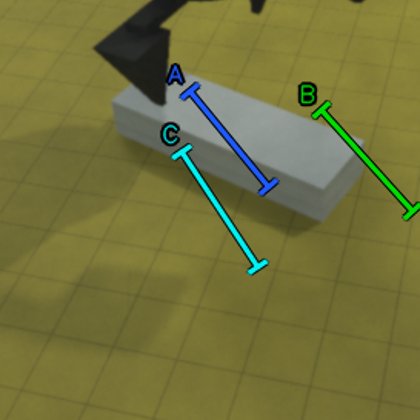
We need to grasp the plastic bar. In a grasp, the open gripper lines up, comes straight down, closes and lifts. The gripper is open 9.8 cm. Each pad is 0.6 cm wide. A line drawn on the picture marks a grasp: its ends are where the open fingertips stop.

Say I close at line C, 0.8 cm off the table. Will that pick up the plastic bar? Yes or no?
No
